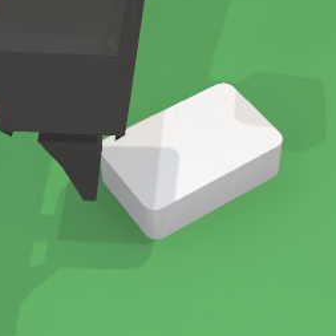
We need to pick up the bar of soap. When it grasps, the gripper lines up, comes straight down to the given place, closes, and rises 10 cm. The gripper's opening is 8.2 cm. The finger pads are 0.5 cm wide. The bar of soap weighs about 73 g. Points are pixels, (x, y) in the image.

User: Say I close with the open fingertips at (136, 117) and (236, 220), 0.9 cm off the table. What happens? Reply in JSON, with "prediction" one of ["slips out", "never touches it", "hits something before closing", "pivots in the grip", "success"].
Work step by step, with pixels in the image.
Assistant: Way in: clear.
The fingers overlap it by 1.4 cm from their tips.
Width at the pads: 5.0 cm
Once gripped, the pads press on it head-on.
Weight: about 73 g
Center of mass: (191, 158), 0.5 cm horizontally from the middle of where it's gripped
The pads can hold that.
Answer: {"prediction": "success"}
